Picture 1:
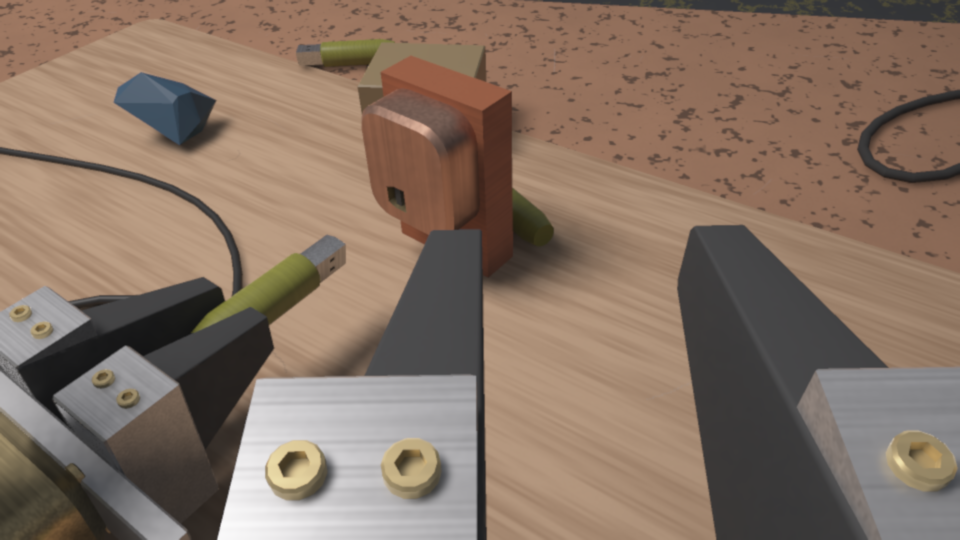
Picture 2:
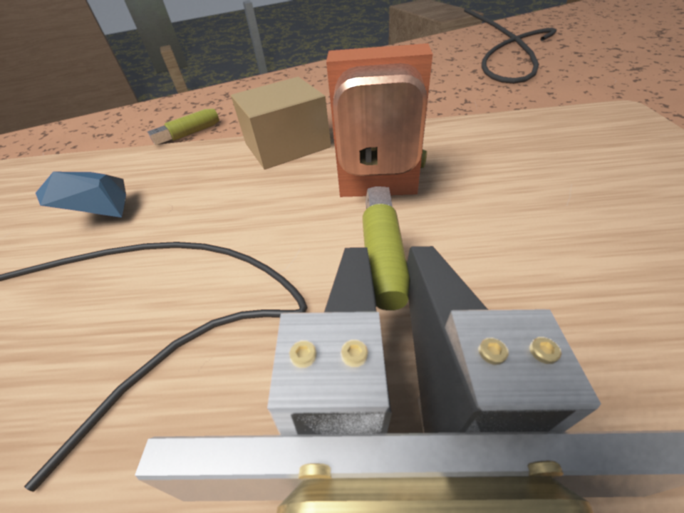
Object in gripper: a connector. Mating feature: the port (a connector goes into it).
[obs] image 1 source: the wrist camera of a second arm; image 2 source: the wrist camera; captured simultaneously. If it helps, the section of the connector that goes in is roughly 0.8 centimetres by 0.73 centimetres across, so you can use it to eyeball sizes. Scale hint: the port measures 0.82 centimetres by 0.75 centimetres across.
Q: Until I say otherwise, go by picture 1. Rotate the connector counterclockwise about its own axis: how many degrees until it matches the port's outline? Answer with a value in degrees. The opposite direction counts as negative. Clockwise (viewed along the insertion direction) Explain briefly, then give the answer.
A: Across its tip, its midline runs from (327, 241) to (346, 253)
Matched to the port, that would run from (327, 242) to (346, 251)
So it's rolled about 10° clockwise
=> 10
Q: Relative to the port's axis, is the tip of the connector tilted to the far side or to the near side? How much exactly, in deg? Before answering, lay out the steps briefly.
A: Tip at (336, 247)
20 mm back along its center line: (284, 285)
If it were straight, that would be at (282, 285)
The difference has a component of 1.7 px to the near side
At about 1.42 px/mm, that's 1.7 / 1.42 = 1.2 mm
Its rear end leans asin(1.2 / 20) = 3° that way, so its tip points to the far side
=> 3° to the far side
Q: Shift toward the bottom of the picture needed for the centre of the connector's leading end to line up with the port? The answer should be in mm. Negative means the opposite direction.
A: -1.8
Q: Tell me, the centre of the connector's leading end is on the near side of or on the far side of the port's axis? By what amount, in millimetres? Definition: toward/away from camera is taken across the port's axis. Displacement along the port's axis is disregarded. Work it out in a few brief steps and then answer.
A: Picture 1: tip at (336, 247), port at (396, 198)
Picture 2: tip at (376, 195), port at (368, 156)
Let g be the gap along the axis, d the offset away from picture 1's camera, and s the offset downward in picture 1
s ≈ 1.8 mm
In picture 1 it looks 21.9 mm out along the axis: 0.84 g + 0.54 d = 21.9
In picture 2 it looks 2.7 mm across the axis (right is positive): -0.71 d + 0.71 s = 2.7
Solving: g = 27.4 mm, d = -2.0 mm
=> 2.0 mm to the near side
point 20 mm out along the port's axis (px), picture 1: (349, 230)
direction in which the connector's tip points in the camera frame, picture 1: [0.58, -0.54, 0.61]
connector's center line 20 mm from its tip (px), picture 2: (381, 232)
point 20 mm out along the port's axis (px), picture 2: (368, 184)
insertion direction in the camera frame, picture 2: [0.05, -0.74, 0.67]
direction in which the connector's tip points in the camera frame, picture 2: [-0.01, -0.72, 0.69]
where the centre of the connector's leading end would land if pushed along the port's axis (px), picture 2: (375, 156)
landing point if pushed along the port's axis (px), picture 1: (402, 201)
